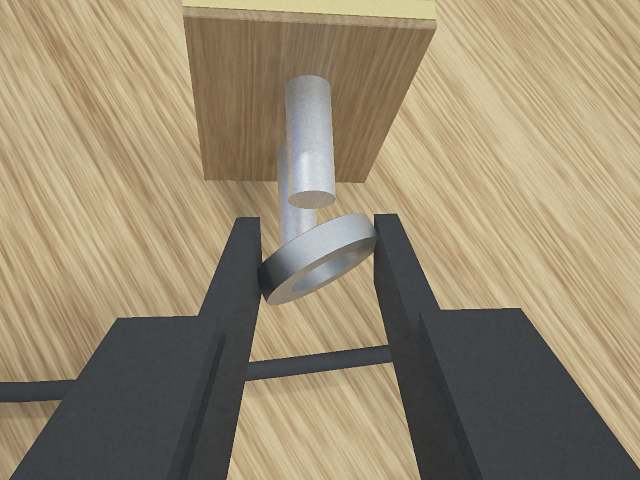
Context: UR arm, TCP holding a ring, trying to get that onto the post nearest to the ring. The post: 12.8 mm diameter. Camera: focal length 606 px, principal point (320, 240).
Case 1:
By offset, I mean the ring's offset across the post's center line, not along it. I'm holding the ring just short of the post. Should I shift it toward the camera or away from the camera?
I should shift it away from the camera.
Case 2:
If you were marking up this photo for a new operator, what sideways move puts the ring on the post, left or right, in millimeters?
Right, 0.6 mm
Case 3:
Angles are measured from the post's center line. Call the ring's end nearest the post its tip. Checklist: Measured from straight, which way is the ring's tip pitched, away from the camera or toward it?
The tip is pitched 2° toward the camera.
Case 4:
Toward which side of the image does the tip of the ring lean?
Left
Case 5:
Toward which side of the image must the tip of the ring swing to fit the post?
Right
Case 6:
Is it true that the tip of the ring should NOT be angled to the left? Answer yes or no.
yes
